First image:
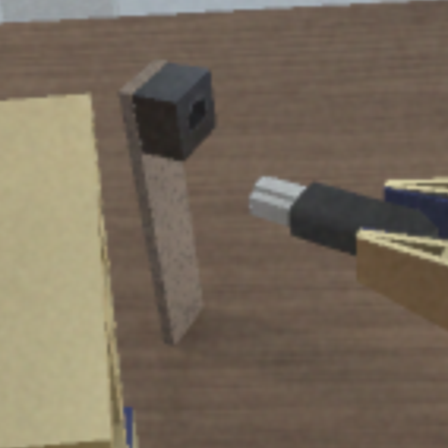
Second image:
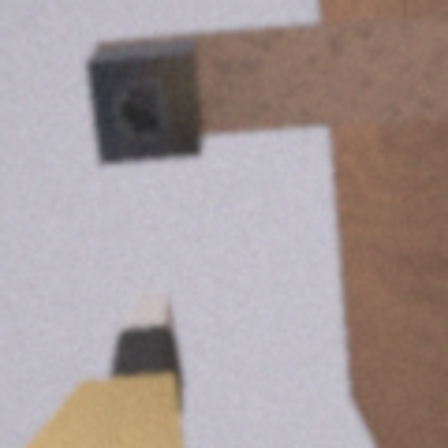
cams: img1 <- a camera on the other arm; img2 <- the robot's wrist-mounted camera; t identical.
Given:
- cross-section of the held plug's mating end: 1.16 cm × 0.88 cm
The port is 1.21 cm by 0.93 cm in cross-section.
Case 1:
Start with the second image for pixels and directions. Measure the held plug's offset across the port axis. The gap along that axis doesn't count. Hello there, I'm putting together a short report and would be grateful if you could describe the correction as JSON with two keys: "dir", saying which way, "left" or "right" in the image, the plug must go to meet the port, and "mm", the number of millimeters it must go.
{"dir": "left", "mm": 12.7}
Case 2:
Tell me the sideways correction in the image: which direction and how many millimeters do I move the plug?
Left, 12.7 mm
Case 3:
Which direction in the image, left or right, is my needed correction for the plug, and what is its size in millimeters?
Left, 12.7 mm
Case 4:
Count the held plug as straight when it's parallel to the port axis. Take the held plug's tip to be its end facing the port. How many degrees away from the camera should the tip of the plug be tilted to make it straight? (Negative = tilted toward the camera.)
7°
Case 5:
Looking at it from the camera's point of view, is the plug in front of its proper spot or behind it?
behind
